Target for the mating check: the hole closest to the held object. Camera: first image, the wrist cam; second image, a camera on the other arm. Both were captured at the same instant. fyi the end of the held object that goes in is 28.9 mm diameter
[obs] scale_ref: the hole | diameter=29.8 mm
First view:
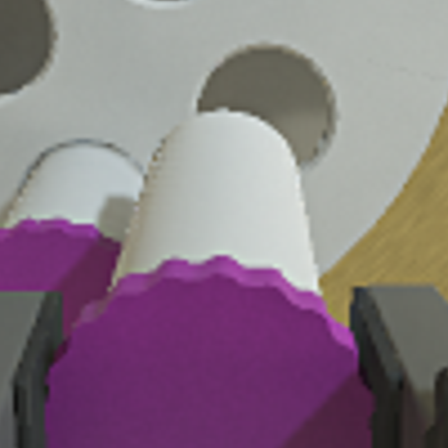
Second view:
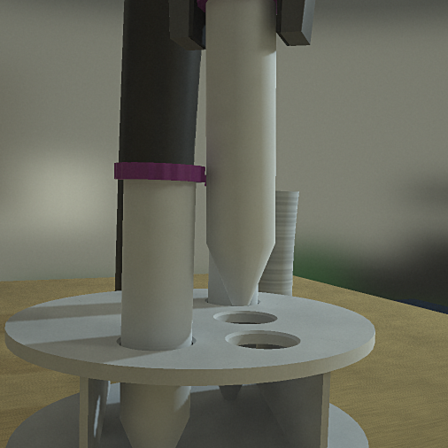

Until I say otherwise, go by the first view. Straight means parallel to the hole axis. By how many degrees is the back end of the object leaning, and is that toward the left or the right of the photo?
2°, toward the left.
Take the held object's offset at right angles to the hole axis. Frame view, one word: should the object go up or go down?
up
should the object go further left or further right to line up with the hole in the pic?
further right
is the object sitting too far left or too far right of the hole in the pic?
too far left
